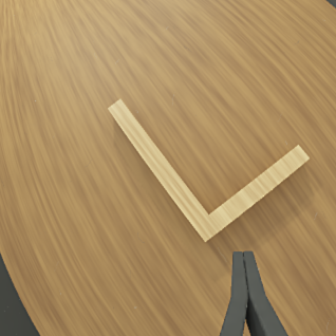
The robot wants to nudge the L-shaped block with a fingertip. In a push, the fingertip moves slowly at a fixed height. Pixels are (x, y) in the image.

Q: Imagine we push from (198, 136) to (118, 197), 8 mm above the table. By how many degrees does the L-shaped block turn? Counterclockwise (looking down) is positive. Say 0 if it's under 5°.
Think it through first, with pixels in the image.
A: In the image, it goes mostly left.
The center of mass is at (197, 173).
The push's line passes above the center of mass.
Pushing left, above the center of mass, turns it counterclockwise.
Answer: 23
